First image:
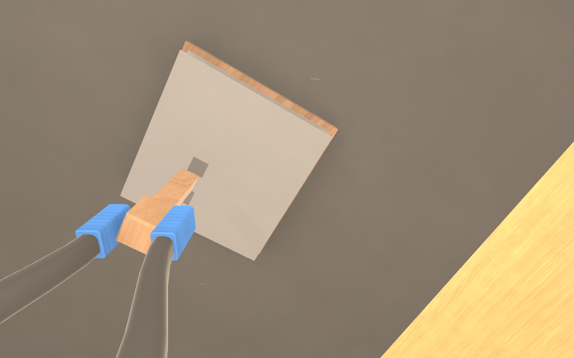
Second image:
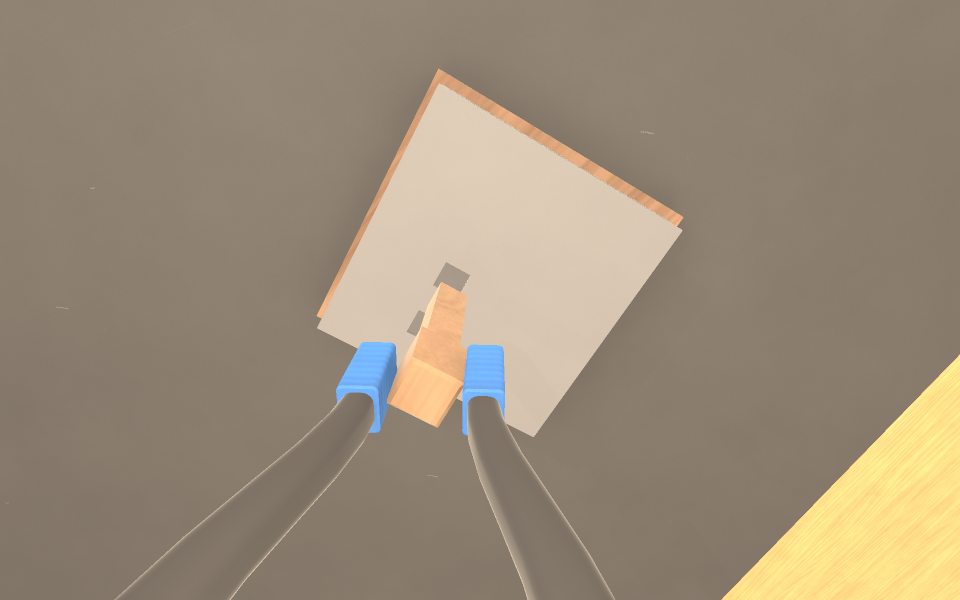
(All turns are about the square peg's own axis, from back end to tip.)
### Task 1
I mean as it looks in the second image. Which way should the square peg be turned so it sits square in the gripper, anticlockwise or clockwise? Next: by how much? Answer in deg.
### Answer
anticlockwise, 29 degrees
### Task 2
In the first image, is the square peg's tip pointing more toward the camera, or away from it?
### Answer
away
